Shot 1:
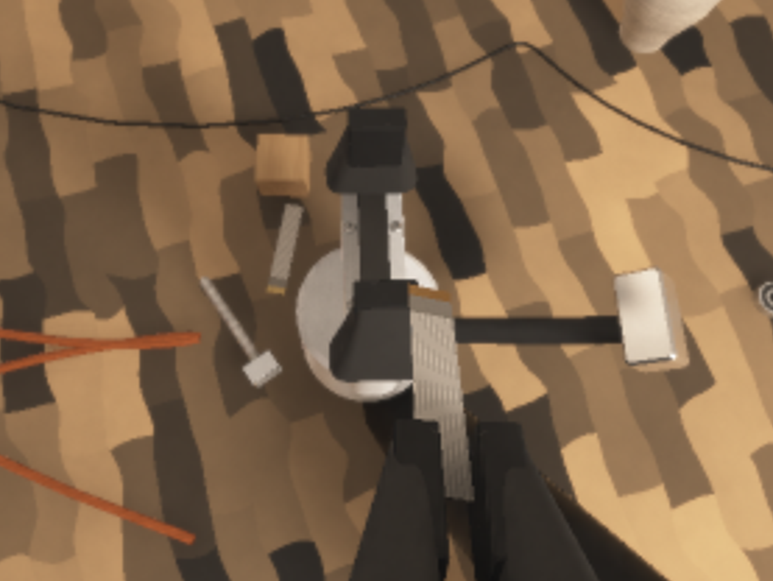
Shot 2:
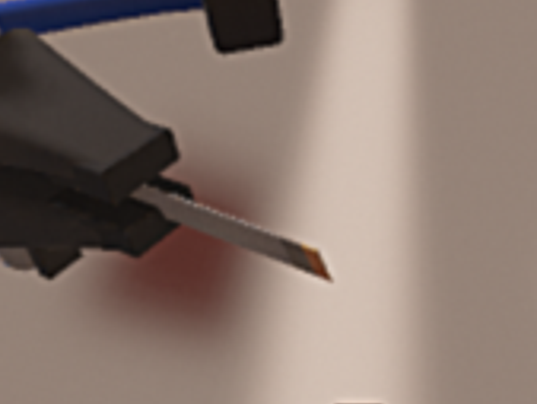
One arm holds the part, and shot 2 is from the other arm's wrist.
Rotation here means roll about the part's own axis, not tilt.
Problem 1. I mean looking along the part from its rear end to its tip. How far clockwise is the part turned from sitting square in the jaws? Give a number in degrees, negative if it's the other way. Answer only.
13
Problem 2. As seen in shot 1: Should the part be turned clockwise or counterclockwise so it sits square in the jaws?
counterclockwise
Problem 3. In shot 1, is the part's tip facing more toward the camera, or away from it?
away
